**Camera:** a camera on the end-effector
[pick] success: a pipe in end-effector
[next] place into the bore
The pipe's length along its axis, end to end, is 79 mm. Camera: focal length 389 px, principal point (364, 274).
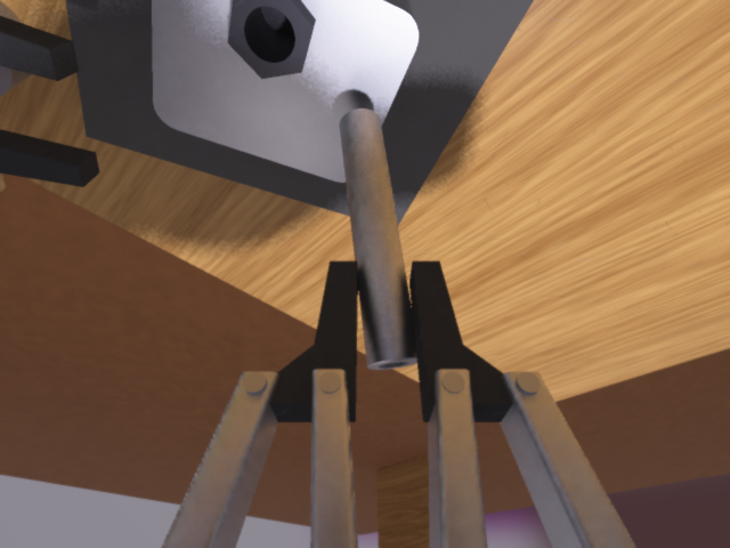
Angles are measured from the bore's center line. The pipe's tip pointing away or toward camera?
toward
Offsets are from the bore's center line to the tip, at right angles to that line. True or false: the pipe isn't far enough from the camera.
False
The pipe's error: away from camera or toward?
Away from the camera.
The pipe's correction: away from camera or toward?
Toward the camera.
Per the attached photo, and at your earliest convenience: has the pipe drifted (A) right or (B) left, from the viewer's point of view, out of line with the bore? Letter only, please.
A
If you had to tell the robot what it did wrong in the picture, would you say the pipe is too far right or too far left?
I'd say it's too far right.
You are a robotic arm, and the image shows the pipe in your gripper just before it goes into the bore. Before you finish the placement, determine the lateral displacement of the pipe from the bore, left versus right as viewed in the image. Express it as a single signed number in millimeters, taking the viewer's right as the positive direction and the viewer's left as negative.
+31.7 mm
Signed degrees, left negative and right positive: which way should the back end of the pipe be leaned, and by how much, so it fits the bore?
-12°
